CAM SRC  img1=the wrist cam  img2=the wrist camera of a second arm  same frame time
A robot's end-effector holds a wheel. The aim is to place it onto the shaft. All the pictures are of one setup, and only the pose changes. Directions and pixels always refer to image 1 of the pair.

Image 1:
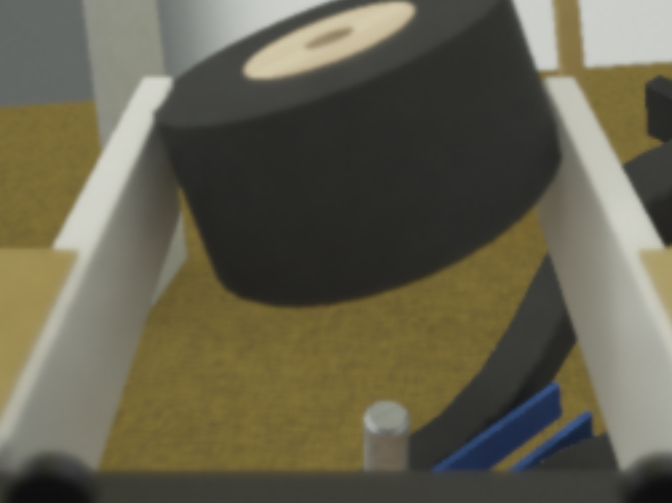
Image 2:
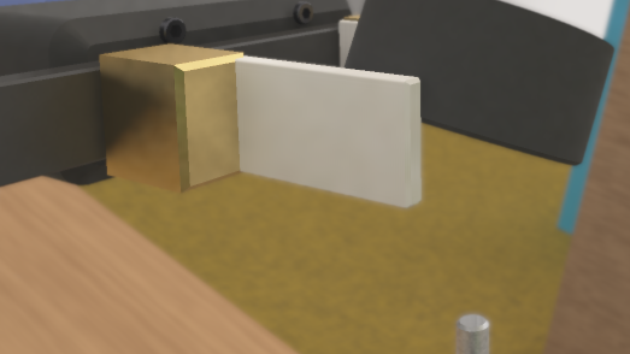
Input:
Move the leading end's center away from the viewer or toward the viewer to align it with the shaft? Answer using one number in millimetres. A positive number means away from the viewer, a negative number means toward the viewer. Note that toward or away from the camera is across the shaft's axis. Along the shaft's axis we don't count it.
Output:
2.9

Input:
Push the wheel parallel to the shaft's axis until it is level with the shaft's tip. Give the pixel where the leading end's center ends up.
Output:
(386, 433)

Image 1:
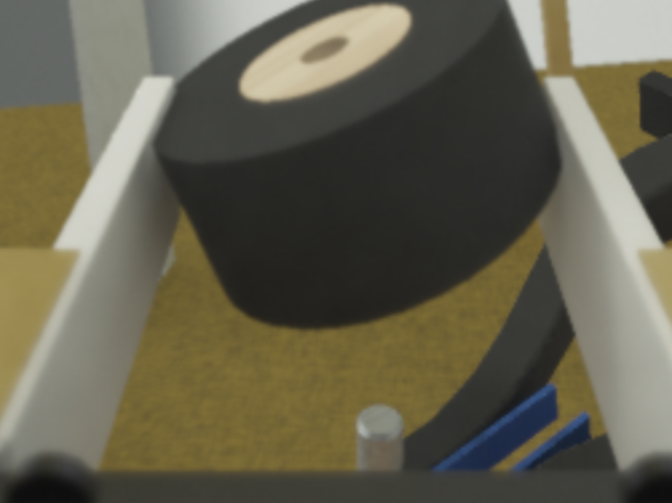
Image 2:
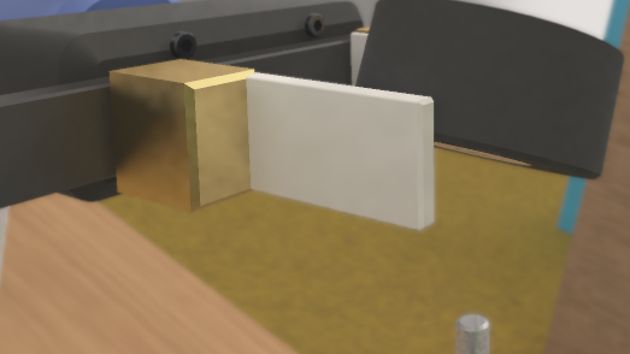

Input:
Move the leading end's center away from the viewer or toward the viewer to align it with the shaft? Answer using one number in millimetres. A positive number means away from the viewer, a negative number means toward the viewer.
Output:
-0.7

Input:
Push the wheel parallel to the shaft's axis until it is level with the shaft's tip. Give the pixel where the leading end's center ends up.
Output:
(388, 414)

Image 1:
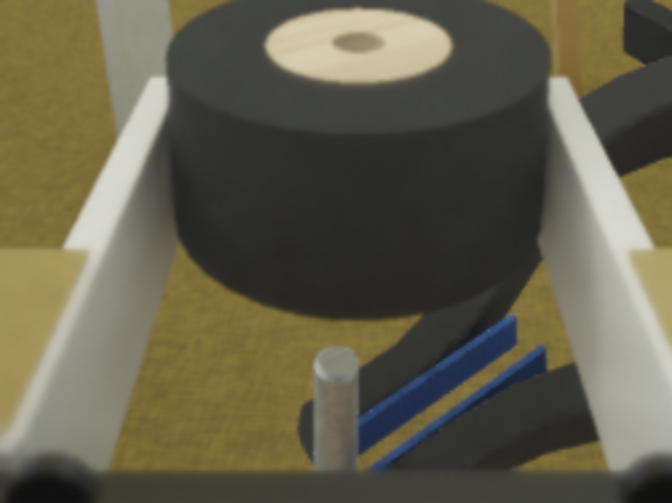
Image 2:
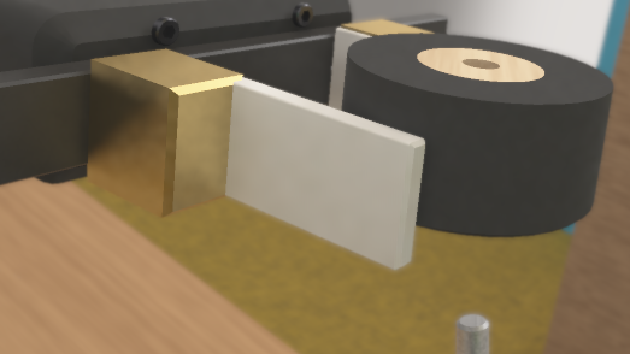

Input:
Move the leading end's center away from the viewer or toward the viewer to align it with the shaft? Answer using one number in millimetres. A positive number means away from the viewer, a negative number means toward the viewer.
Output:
0.0

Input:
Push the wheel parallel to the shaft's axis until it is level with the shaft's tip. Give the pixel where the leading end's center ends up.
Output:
(355, 361)

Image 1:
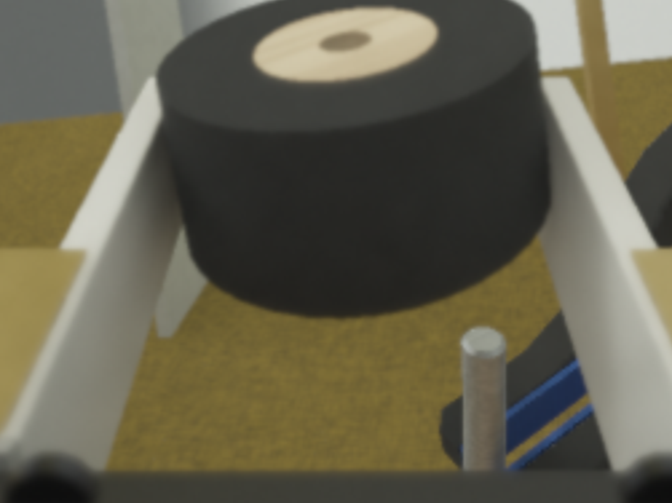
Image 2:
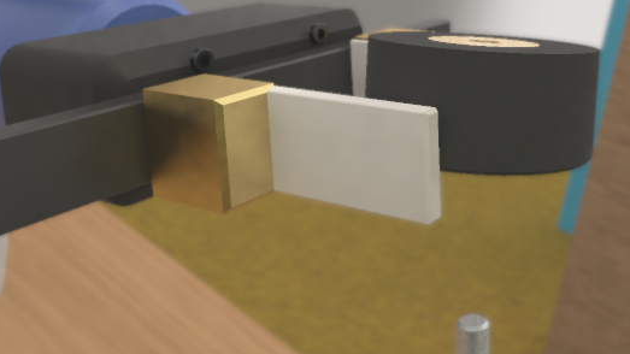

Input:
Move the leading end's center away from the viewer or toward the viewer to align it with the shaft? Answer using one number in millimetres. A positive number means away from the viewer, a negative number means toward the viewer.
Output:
8.6

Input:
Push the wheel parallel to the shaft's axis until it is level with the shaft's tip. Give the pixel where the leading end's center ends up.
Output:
(375, 386)

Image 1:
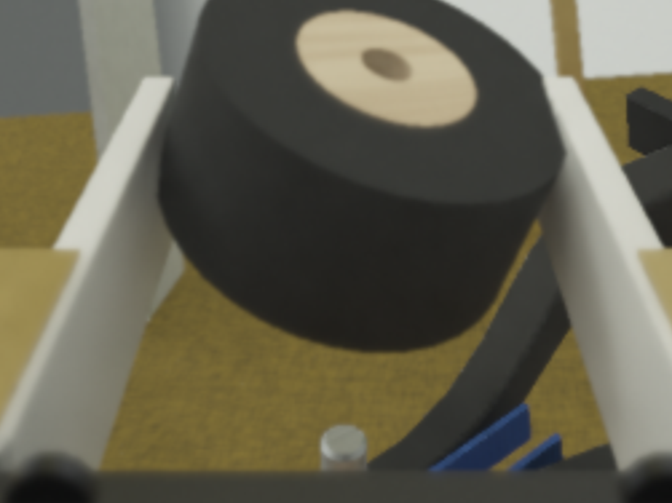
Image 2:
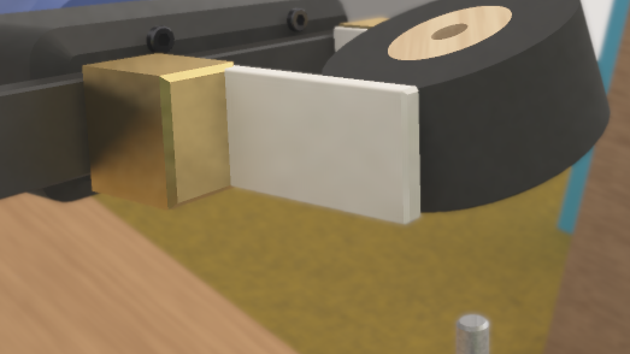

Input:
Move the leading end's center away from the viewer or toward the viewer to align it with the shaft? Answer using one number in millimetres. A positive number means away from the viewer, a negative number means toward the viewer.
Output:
-1.8

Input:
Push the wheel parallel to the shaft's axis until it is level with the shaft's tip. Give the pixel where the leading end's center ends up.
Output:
(334, 427)
